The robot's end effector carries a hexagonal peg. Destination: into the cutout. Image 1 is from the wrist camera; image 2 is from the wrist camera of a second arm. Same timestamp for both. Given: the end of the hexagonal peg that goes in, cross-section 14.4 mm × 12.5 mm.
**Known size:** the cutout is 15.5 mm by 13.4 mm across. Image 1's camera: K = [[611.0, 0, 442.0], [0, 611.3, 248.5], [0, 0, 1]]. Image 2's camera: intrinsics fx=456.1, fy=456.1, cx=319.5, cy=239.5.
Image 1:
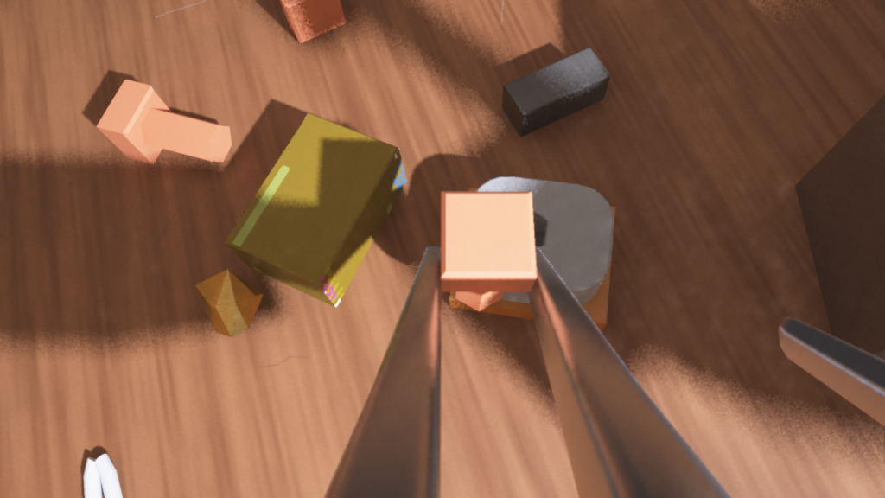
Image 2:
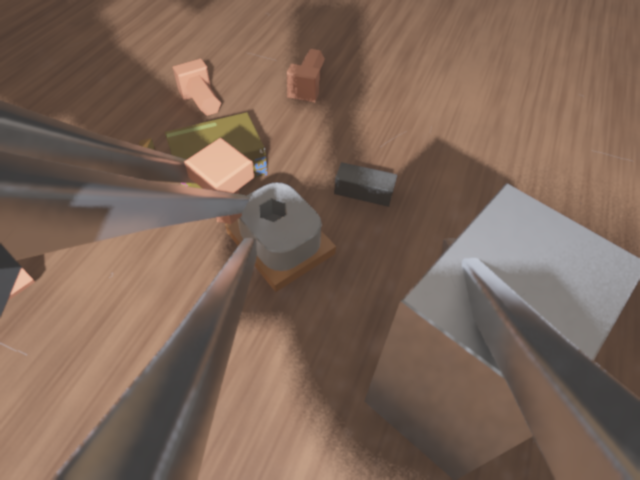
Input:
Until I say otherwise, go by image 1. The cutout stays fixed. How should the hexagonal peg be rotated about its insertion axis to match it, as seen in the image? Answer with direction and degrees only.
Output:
clockwise 10 degrees
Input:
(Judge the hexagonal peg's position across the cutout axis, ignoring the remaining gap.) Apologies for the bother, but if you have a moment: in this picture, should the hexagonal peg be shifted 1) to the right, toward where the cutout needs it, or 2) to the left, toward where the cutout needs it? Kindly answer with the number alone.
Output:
1
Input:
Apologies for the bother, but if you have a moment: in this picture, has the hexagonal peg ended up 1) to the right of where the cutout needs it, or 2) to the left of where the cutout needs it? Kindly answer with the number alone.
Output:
2
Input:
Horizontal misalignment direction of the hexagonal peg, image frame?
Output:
left
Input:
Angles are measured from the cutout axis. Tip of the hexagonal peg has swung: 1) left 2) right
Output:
1
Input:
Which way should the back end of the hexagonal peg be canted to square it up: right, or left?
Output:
It should be canted left.
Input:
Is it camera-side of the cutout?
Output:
Yes.
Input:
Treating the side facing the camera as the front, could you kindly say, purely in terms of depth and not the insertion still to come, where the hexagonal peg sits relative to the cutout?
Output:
In front of it
